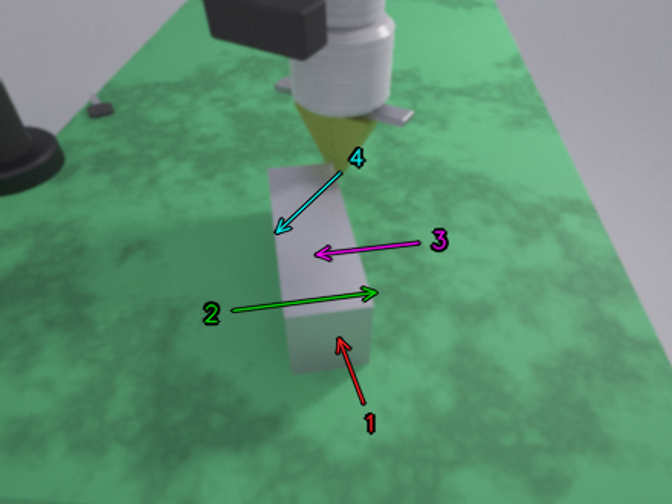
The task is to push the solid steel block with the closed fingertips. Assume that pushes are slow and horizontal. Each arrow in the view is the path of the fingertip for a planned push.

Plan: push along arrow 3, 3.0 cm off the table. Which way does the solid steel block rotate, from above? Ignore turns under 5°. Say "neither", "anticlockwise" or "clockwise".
neither

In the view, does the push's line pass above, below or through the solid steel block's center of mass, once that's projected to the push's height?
Through it

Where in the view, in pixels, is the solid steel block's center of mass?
(314, 258)

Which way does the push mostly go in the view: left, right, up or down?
left
